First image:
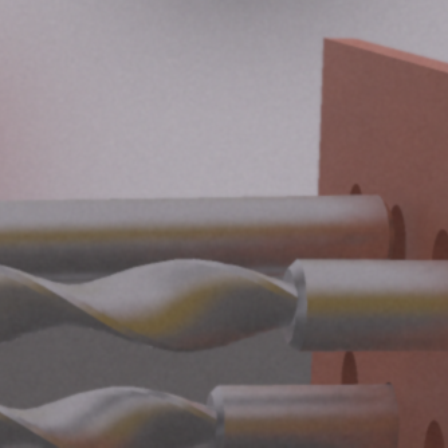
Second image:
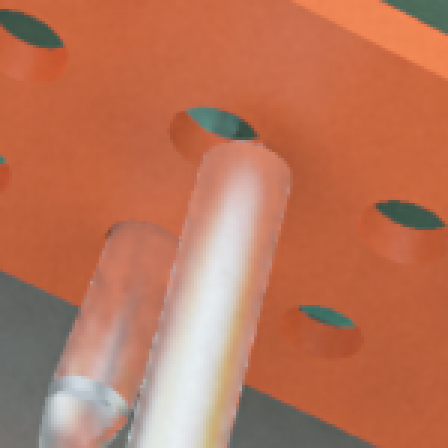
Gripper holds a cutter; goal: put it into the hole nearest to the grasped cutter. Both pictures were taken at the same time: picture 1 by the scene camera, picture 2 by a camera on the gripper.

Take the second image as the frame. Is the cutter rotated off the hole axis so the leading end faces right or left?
Left

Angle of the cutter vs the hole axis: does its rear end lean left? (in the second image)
No

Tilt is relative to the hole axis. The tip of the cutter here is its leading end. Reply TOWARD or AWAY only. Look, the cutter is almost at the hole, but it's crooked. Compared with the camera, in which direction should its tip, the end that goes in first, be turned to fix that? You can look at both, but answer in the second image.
AWAY

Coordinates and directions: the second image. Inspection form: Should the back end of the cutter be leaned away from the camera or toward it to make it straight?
The back end should be leaned 2° toward the camera.

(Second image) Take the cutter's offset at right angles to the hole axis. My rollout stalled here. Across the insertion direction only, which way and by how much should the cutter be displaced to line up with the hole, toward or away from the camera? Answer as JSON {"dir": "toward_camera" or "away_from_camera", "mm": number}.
{"dir": "away_from_camera", "mm": 1.0}

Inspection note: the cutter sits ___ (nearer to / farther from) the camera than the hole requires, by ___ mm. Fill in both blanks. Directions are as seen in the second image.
Nearer to, 1.0 mm
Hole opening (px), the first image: (395, 245)
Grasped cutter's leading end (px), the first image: (384, 233)
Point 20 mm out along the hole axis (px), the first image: (170, 244)
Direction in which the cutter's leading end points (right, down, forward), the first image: [0.95, -0.01, 0.32]
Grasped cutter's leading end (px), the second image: (247, 165)
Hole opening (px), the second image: (215, 141)
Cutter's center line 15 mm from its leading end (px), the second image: (205, 336)
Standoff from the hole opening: 1.8 mm
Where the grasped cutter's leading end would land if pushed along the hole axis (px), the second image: (254, 146)
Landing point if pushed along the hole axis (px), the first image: (403, 234)

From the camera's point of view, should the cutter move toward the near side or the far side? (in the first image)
Toward the far side.
